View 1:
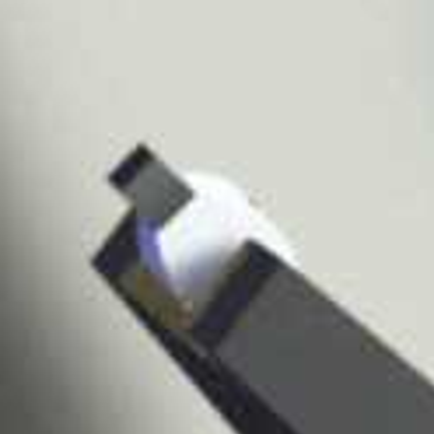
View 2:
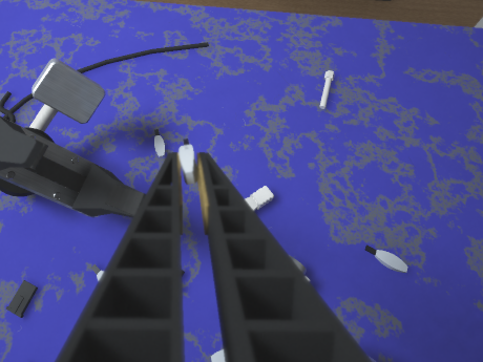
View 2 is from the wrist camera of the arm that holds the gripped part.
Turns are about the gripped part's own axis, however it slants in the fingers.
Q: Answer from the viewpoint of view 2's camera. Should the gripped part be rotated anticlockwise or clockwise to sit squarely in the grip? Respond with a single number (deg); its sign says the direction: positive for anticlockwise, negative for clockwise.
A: -10.5
